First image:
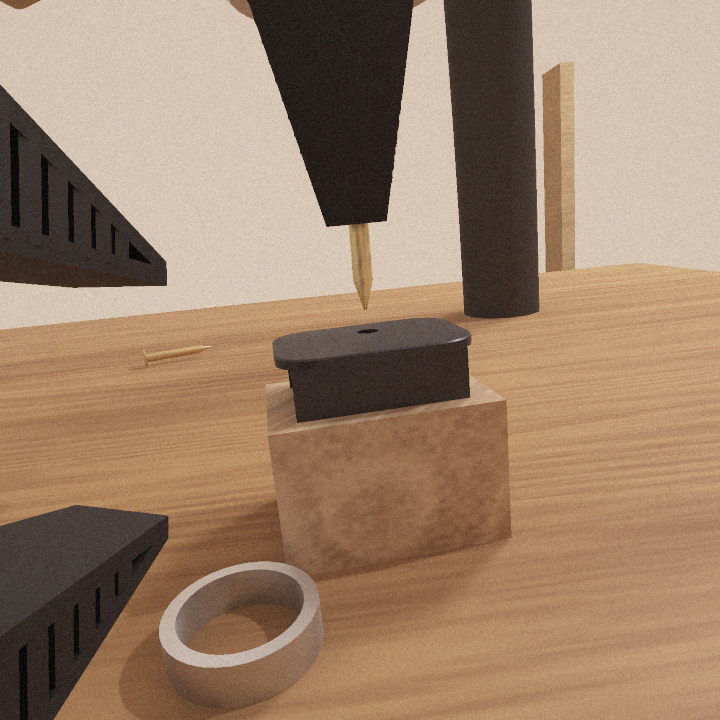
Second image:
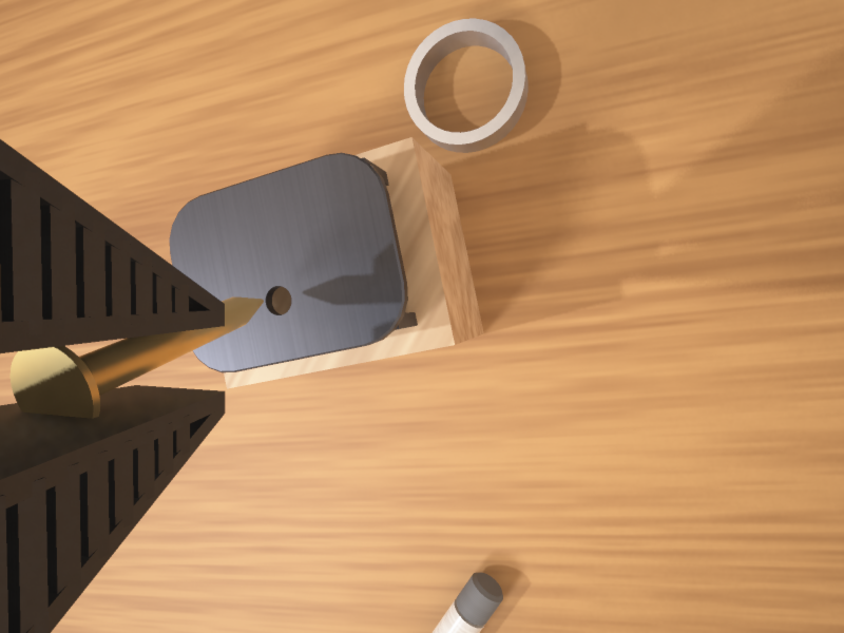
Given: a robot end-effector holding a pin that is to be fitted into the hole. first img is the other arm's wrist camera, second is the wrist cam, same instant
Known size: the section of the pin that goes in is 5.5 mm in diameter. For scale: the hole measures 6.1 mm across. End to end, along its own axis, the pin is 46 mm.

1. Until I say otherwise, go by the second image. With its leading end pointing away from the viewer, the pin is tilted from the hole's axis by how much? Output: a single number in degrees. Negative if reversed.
0
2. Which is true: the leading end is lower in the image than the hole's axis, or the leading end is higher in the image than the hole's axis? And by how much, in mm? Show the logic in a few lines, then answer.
Leading end at (261, 300), hole at (278, 300)
Gap along the axis ≈ 6.1 mm
Pushed straight in, it lands at (278, 300)
Its miss has a component of 0.0 px toward the bottom of the picture
Scale that way ≈ 4.91 px/mm
Offset = 0.0 / 4.91 = 0.0 mm
=> 0.0 mm
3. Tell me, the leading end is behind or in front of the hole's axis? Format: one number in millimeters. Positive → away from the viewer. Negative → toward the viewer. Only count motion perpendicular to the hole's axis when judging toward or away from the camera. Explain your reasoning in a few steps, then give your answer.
The second image: leading end at (261, 300), hole at (278, 300)
The first image: leading end at (365, 309), hole at (367, 331)
Let g be the gap along the axis, d the offset away from the second image's camera, and s the offset downward in the second image
s ≈ 0.0 mm
In the second image it looks 3.1 mm out along the axis: 0.51 g + 0.86 d = 3.1
In the first image it looks 6.0 mm out along the axis: 0.98 g - 0.01 d + 0.19 s = 6.0
Solving: g = 6.1 mm, d = 0.0 mm
=> 0.0
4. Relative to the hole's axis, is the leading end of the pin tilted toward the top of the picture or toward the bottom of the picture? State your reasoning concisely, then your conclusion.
Leading end at (261, 300)
30 mm back along its center line: (148, 350)
If it were straight, that would be at (143, 302)
The difference has a component of 48.5 px toward the bottom of the picture
At about 7.07 px/mm, that's 48.5 / 7.07 = 6.9 mm
Its back end leans asin(6.9 / 30) = 13° that way, so its leading end points toward the top of the picture
=> up
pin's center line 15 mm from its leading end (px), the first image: (361, 256)
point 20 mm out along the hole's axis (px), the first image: (360, 259)
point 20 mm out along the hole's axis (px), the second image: (216, 301)
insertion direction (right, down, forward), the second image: [0.29, -0.04, 0.96]
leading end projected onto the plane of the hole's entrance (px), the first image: (367, 331)
